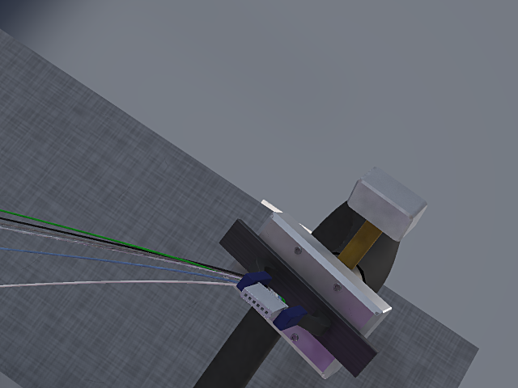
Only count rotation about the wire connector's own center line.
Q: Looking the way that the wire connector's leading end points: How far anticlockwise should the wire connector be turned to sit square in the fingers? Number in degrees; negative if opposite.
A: 5.0
